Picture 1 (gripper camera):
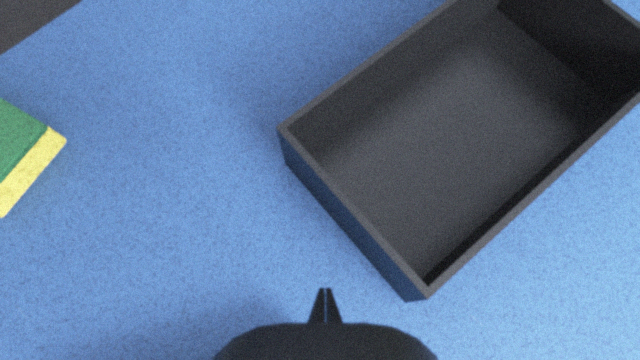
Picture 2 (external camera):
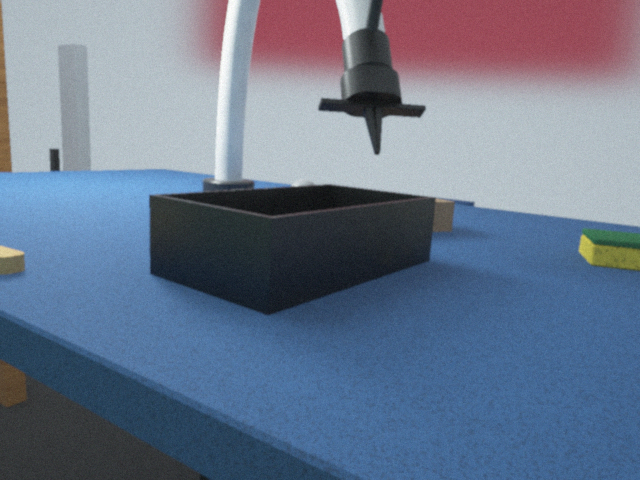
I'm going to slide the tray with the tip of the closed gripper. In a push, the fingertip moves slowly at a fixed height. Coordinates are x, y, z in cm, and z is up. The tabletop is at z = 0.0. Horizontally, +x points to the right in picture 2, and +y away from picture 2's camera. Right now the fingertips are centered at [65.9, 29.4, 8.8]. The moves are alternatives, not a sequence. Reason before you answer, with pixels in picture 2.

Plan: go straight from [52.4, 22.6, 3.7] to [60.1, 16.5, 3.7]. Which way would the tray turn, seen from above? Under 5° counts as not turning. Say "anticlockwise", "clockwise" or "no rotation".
Center of mass: [306, 242]
Path: [228, 205] to [314, 221]
The line of the push goes through the center of mass.
That leaves almost no lever to turn it.
Answer: no rotation

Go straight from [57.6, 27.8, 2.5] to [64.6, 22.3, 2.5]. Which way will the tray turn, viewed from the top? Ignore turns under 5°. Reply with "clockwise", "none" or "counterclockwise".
Center of mass: [306, 242]
Path: [290, 214] to [365, 227]
Looking along the push, its line passes 7.3 cm left of the center of mass.
Pushing on the left turns it clockwise.
Answer: clockwise

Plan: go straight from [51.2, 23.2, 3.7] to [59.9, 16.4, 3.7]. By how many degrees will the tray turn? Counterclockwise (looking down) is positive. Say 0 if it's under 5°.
Center of mass: [306, 242]
Path: [217, 204] to [313, 221]
Looking along the push, its line passes 0.2 cm right of the center of mass.
That leaves almost no lever to turn it.
Answer: 0
